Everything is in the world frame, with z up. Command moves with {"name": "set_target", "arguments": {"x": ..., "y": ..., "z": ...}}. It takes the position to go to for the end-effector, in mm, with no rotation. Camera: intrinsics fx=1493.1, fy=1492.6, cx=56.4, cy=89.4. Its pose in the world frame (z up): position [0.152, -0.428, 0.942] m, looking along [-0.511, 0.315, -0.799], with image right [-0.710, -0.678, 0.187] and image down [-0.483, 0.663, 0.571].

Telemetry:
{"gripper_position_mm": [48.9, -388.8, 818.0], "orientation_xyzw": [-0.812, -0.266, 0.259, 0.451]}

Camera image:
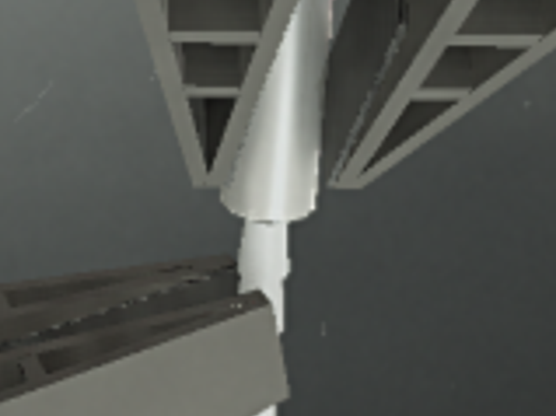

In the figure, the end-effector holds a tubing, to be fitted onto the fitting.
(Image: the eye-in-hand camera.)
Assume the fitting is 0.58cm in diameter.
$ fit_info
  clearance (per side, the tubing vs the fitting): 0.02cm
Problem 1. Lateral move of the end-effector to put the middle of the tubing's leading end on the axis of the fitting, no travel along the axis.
{"name": "set_target", "arguments": {"x": 48.9, "y": -388.8, "z": 818.0}}

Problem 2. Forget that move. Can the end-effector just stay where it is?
{"name": "set_target", "arguments": {"x": 48.9, "y": -388.8, "z": 818.0}}
